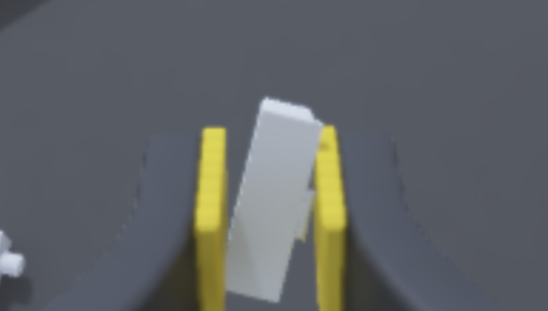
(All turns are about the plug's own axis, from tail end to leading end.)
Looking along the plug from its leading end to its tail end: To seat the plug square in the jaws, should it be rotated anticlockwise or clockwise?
clockwise

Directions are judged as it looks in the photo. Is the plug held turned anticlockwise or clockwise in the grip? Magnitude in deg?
clockwise, 15°
